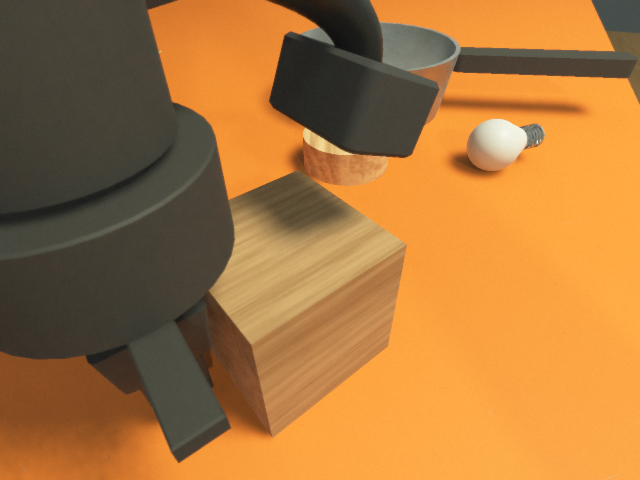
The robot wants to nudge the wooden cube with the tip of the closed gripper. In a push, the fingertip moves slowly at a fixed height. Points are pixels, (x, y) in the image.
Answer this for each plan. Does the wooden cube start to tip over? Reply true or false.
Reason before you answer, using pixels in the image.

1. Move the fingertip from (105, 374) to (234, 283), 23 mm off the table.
Center of mass: (286, 294)
The push is 23 mm up, and the edge of the base is 33 mm past the center of mass.
Tipping takes table friction over about 1.4, and most tables have less.
Answer: false
